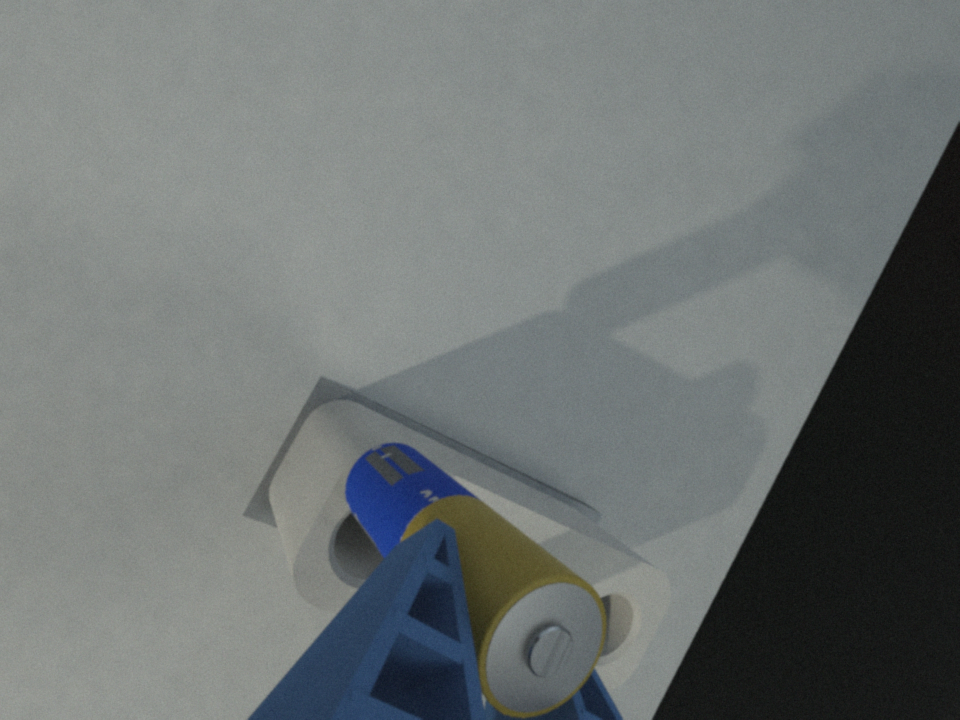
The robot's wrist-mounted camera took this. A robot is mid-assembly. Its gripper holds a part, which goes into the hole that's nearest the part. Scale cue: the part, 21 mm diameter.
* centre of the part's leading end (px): (388, 485)
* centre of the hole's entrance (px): (378, 543)
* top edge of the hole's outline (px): (377, 503)
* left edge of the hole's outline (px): (335, 552)
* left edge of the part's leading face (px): (344, 493)
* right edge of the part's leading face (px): (429, 477)
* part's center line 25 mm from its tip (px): (427, 525)
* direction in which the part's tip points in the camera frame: [-0.44, -0.15, 0.88]
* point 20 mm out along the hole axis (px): (401, 582)
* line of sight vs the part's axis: 26.7°
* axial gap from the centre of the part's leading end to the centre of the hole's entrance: 10.3 mm
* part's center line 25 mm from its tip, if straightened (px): (423, 530)
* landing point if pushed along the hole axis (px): (377, 470)
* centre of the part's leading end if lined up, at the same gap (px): (389, 562)

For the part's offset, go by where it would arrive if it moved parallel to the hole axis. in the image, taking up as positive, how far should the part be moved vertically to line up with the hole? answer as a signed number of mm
-20.0 mm

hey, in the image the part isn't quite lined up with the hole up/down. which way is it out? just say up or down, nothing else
up

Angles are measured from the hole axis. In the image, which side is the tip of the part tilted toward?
Left

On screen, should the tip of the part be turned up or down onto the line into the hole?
up

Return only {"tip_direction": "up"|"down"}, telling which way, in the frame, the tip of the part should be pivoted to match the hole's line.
{"tip_direction": "up"}
